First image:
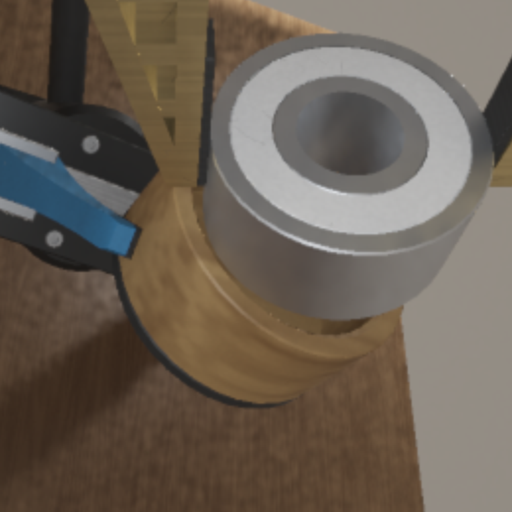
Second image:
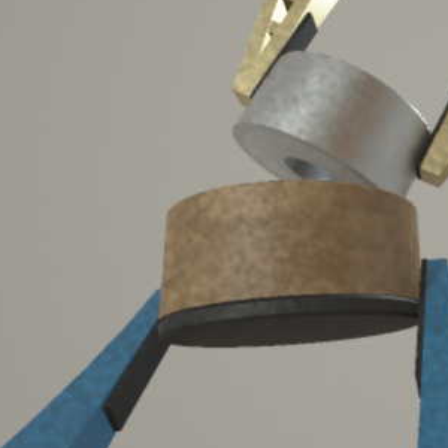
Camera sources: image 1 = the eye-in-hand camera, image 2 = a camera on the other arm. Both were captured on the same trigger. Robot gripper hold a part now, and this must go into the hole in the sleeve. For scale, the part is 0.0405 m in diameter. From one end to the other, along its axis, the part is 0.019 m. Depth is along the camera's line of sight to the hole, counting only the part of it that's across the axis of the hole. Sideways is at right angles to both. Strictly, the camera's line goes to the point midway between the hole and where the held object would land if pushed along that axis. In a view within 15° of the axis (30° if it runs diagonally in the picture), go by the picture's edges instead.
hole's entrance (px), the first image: (296, 226)
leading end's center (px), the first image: (326, 208)
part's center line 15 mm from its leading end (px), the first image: (343, 151)
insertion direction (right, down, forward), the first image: [-0.48, 0.52, 0.70]
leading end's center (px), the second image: (315, 176)
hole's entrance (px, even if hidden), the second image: (298, 218)
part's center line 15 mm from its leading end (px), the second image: (347, 122)
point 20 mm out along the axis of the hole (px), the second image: (298, 132)
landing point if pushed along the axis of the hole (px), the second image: (315, 222)
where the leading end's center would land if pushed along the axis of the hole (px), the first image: (287, 241)
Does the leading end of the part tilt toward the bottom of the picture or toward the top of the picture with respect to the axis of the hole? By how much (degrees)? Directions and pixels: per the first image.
down, 18 deg
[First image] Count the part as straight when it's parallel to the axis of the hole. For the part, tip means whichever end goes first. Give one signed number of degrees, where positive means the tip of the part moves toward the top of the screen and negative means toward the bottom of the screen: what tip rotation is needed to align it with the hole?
18
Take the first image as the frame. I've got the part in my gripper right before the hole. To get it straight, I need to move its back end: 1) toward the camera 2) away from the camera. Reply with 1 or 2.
2
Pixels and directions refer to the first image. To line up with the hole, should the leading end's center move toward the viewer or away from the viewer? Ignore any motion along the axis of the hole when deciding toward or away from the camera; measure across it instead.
away
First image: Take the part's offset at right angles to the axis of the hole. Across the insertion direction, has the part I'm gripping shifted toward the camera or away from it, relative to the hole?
It has shifted toward the camera.
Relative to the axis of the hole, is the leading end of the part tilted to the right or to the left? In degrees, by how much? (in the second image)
left, 29 deg
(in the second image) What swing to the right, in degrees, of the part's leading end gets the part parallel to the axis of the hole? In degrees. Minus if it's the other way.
29
